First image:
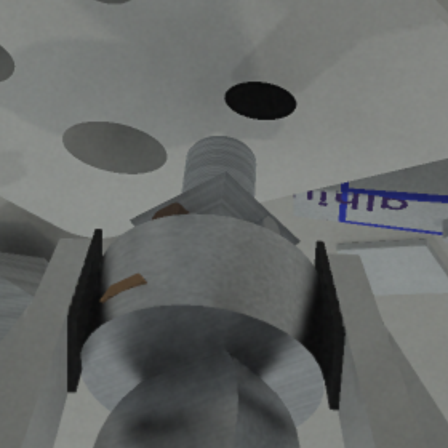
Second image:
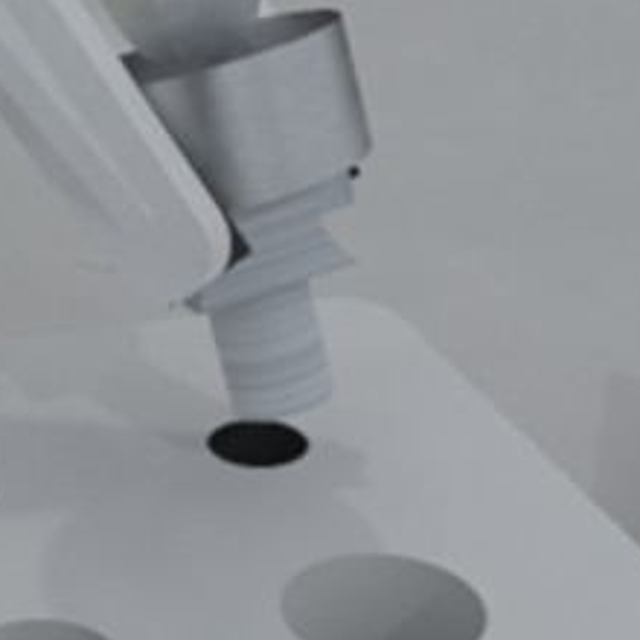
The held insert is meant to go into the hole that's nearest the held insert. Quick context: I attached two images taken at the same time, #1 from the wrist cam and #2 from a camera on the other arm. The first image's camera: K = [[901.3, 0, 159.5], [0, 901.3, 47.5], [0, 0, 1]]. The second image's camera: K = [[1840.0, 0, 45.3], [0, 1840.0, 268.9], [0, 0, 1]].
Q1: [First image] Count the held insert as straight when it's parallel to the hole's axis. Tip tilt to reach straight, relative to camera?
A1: 17° toward the camera.

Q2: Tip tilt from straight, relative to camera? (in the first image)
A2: 17° away from the camera.

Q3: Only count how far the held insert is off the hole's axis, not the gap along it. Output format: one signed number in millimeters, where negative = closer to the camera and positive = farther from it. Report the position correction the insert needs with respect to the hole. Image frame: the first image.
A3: -5

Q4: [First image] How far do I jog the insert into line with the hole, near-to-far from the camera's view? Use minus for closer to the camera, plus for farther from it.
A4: -5 mm

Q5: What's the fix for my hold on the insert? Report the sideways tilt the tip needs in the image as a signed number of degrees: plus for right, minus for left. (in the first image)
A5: 2°

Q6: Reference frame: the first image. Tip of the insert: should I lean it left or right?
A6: Right.

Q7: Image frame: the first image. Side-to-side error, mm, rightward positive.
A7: -5 mm

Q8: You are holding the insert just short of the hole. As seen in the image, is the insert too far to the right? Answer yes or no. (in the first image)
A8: No
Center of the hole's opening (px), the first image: [260, 101]
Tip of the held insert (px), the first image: [221, 159]
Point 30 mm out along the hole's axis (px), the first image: [238, 284]
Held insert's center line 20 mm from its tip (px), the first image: [211, 261]
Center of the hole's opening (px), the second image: [257, 443]
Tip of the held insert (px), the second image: [284, 401]
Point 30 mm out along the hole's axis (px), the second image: [262, 190]
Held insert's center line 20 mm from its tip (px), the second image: [238, 222]
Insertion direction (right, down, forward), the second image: [0.03, 0.92, 0.40]
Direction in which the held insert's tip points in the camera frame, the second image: [0.27, 0.94, 0.22]
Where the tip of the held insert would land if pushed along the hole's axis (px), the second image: [282, 472]
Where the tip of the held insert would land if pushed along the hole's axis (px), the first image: [228, 113]

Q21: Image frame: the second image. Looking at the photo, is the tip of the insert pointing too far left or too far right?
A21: It's pointing too far right.

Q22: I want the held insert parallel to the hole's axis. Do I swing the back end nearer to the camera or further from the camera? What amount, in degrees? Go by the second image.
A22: 9° nearer
